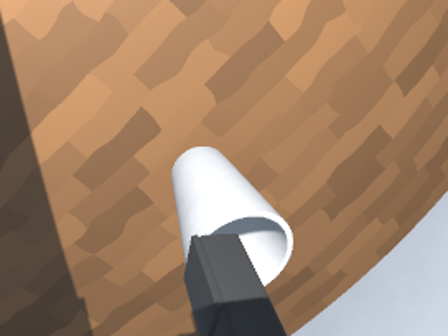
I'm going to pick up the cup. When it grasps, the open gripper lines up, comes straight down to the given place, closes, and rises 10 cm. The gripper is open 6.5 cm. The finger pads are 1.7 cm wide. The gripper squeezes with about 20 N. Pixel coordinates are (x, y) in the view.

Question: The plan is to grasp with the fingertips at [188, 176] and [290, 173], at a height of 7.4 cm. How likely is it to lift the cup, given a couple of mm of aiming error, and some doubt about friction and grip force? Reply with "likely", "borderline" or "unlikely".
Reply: unlikely
